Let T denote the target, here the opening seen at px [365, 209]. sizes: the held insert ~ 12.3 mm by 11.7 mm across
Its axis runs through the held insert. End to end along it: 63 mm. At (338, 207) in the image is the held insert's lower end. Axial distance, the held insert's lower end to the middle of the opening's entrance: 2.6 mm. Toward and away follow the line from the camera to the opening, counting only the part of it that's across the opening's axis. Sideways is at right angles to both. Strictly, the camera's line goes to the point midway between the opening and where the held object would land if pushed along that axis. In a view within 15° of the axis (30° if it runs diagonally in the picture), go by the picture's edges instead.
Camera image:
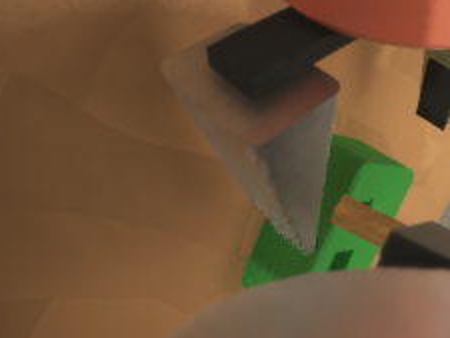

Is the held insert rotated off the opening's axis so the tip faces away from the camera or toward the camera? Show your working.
If it were straight, the held insert would be seen about 62° from end-on
It's seen about 80° from end-on
Its tail end leans 80 - 62 = 18° away from the camera, so its tip points toward the camera
Answer: toward
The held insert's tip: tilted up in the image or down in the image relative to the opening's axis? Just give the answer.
down
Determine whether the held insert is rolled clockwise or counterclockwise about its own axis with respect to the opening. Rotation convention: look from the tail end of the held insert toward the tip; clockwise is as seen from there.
counterclockwise
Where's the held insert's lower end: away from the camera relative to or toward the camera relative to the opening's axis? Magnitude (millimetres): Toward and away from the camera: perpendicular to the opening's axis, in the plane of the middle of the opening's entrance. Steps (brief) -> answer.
Tip at (338, 207), opening at (365, 209)
Gap along the axis ≈ 2.6 mm
Pushed straight in, it lands at (333, 204)
Its miss has a component of 29.6 px toward the camera
Scale that way ≈ 1.08 px/mm
Offset = 29.6 / 1.08 = 27.4 mm
Answer: toward, 27.4 mm
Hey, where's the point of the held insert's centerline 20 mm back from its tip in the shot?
(384, 231)
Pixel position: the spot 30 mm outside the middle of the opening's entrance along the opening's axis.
(420, 243)
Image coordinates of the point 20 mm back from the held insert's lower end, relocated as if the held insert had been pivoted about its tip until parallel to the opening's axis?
(378, 234)
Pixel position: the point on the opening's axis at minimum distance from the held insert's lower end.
(370, 212)
